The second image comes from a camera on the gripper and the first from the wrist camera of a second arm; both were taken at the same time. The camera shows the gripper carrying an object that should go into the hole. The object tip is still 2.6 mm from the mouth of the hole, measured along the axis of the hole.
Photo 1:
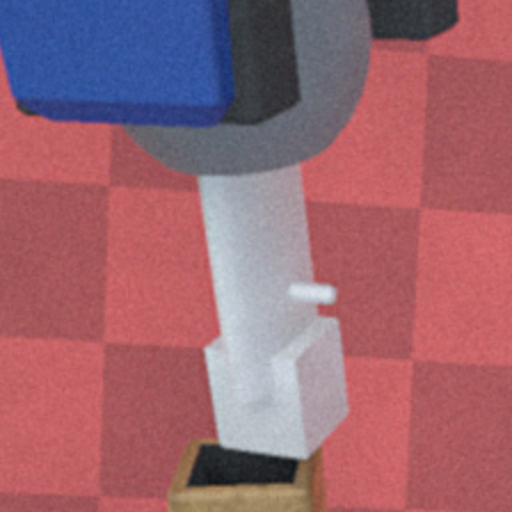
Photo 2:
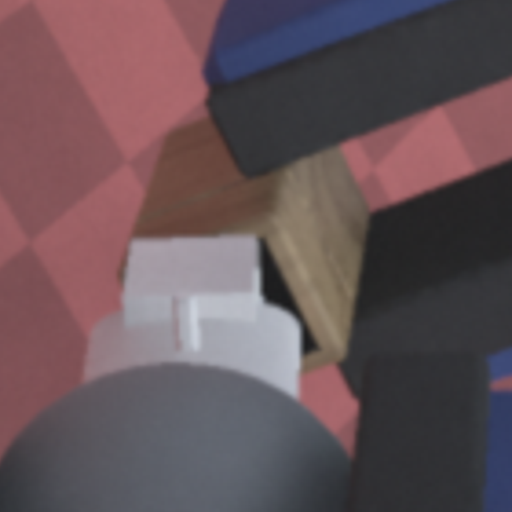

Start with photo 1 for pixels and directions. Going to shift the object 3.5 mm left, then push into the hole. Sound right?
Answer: Not yet. Tilt the object's tail end 5° to the far side, pivoting on its tip. Roll it 22° counterclockwise, as seen from its tail end. Then make that move, and push it straight in.
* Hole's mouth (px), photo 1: [246, 463]
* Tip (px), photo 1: [285, 431]
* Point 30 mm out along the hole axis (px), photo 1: [205, 101]
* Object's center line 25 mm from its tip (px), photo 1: [246, 139]
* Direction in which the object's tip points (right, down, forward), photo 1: [0.04, 0.85, 0.53]
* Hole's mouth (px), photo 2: [231, 316]
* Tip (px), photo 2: [198, 291]
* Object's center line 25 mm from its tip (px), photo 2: [181, 480]
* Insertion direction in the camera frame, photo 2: [-0.01, -0.48, 0.88]
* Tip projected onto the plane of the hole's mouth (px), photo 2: [203, 273]
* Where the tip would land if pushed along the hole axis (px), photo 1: [288, 460]
